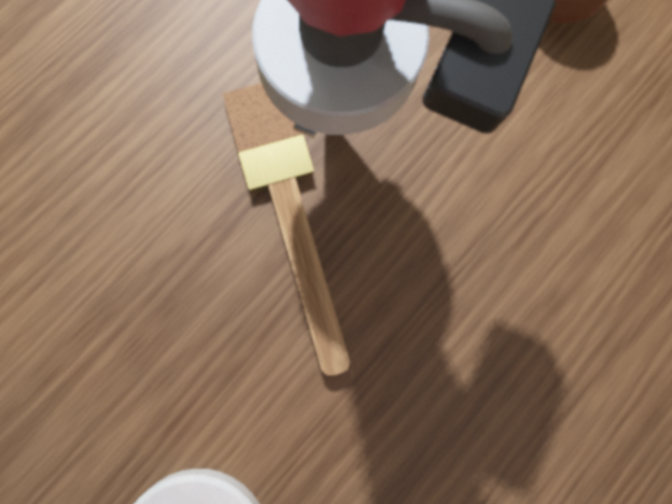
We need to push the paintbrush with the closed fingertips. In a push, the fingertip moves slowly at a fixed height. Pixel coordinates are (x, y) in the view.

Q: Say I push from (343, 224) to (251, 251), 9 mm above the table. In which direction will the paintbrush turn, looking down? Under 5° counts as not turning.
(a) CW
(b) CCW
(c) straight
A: a
